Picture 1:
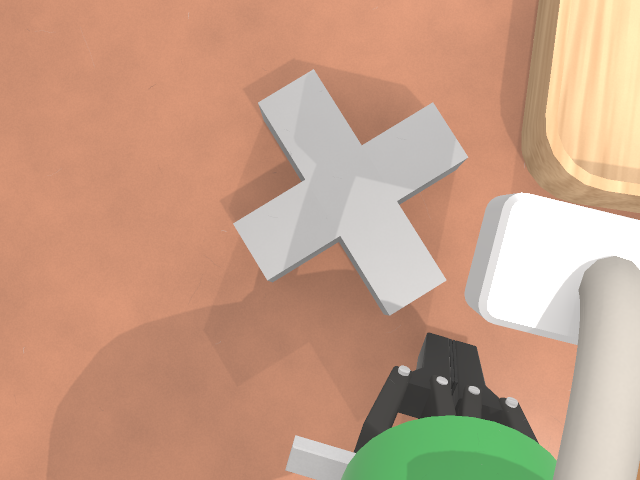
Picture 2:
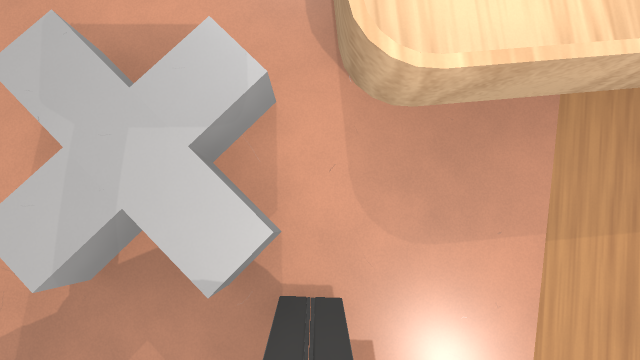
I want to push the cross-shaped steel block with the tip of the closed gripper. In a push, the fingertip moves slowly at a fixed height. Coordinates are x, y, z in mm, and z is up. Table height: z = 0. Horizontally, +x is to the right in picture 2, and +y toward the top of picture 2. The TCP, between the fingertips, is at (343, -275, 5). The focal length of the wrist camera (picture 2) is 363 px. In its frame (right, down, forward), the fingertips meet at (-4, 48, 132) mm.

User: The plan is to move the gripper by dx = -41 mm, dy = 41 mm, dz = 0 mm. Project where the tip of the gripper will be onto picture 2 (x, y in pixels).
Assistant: (201, 199)

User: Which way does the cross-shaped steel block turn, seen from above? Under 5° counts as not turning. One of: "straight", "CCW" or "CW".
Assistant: straight

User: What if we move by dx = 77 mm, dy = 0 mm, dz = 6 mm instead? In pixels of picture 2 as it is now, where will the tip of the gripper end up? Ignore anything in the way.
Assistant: (530, 315)

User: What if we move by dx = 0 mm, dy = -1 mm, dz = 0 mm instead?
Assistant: (310, 315)

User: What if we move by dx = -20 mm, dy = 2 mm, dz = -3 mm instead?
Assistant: (257, 305)

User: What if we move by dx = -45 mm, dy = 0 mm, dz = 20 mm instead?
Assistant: (161, 328)
